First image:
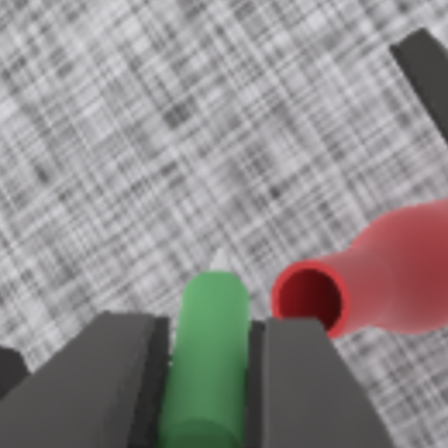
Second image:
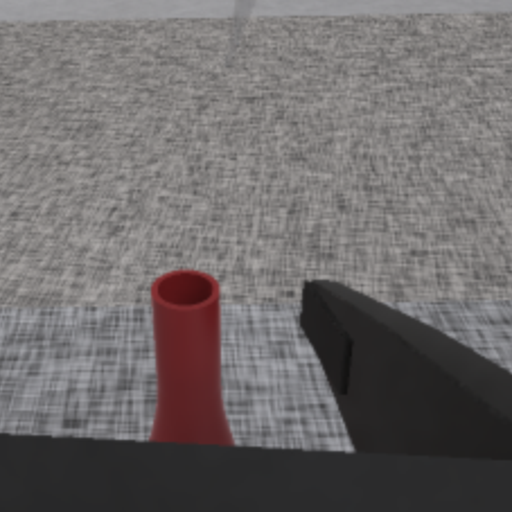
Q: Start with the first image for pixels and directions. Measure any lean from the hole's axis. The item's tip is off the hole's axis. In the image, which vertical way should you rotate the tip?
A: Down
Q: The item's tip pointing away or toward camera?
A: away
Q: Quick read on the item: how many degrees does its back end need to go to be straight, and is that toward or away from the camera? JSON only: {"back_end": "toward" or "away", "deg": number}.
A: {"back_end": "away", "deg": 18}
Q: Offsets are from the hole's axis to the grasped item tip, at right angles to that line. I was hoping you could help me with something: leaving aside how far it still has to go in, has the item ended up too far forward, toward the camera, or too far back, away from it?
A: forward
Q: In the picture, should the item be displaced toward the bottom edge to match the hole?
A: Yes
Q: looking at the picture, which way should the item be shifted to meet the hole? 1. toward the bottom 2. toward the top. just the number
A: 1
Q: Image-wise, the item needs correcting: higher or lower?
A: Lower
